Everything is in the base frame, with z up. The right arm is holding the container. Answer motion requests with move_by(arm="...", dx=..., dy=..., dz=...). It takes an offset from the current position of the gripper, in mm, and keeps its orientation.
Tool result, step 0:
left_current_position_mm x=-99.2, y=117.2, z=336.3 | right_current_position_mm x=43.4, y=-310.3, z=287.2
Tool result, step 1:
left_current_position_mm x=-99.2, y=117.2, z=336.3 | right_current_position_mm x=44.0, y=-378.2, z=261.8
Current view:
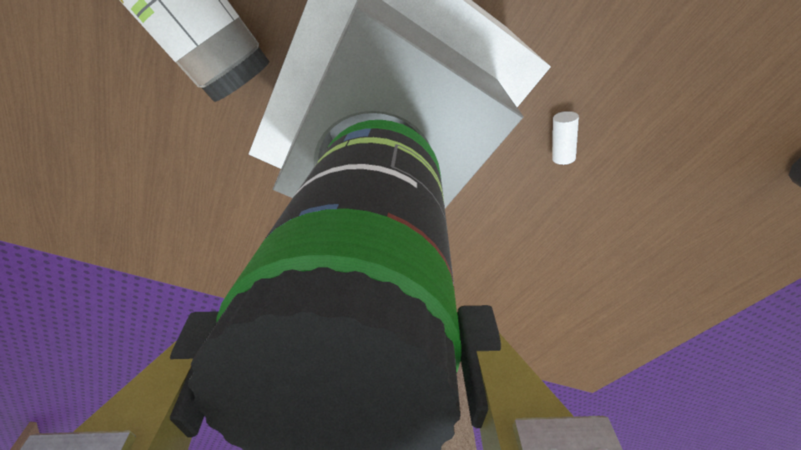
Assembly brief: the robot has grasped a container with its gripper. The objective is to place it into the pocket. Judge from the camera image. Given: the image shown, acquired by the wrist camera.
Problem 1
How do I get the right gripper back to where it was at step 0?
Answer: move_by(arm="right", dx=-0.6, dy=67.9, dz=25.4)
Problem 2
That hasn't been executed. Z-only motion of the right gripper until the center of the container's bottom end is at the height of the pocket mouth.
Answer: move_by(arm="right", dx=0.0, dy=0.0, dz=-15.8)
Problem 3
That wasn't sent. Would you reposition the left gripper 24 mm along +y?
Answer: move_by(arm="left", dx=0.0, dy=24.0, dz=0.0)
